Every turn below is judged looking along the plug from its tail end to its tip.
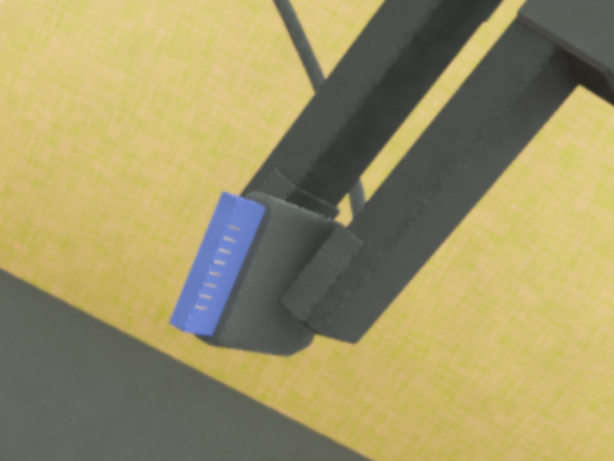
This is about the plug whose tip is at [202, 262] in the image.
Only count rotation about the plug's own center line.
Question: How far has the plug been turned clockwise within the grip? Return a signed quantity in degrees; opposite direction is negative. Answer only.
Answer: 15
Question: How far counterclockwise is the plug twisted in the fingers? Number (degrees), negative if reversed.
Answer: -15
